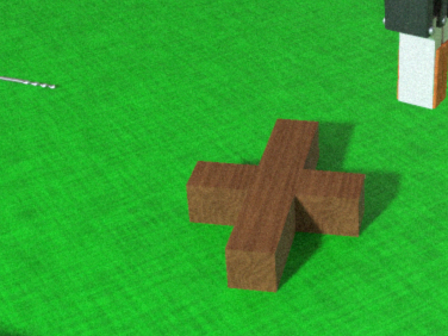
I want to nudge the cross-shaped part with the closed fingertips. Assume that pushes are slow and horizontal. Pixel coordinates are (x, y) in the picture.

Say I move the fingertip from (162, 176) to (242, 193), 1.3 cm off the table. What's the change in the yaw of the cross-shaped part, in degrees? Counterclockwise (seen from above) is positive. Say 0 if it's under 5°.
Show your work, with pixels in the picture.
In the picture, it goes mostly right.
The center of mass is at (276, 198).
The push's line passes through the center of mass.
Pushing right, through the center of mass, slides it with almost no turn.
Answer: 0
